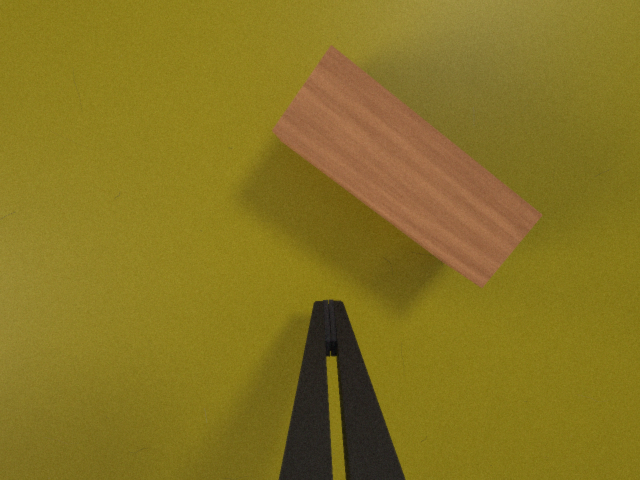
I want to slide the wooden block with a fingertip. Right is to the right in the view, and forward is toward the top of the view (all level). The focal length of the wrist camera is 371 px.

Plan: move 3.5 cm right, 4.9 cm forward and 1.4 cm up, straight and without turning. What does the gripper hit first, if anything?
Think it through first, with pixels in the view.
Path of the gripper's tip: [328, 307] to [451, 162]
Height above the table: 1.4 cm to 2.8 cm
After 3.3 cm, a finger hits the wooden block at [405, 229].
Answer: The wooden block
